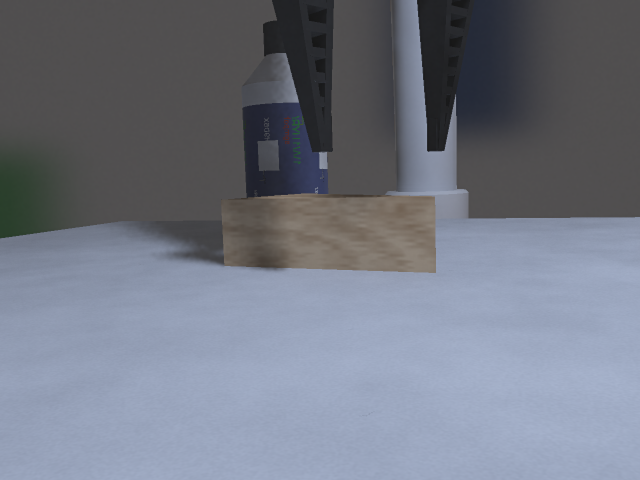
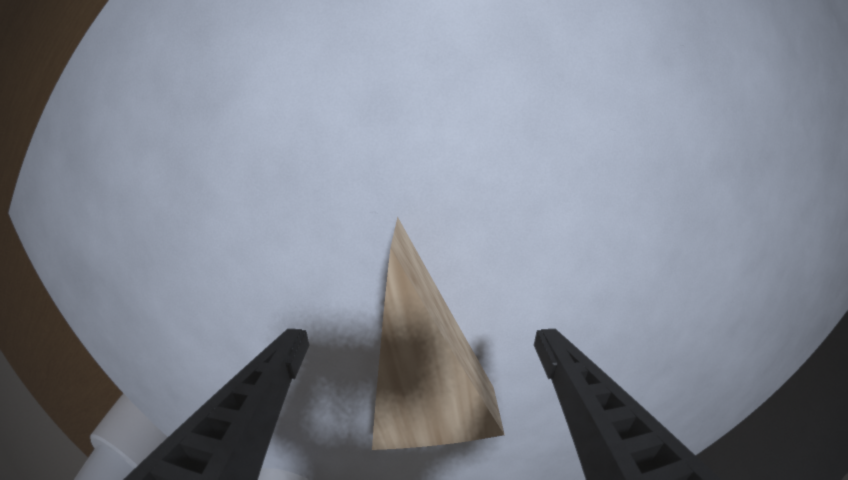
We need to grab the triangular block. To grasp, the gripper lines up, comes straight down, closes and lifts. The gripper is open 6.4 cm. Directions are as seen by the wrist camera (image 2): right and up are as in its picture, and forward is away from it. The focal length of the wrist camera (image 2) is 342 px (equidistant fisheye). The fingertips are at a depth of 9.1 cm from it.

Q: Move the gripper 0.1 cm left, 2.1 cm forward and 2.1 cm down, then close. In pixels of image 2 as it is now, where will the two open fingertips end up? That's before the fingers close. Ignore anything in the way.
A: [328, 378] and [509, 378]

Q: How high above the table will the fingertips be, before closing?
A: 4.0 cm

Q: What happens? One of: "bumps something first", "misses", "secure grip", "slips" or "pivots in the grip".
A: misses
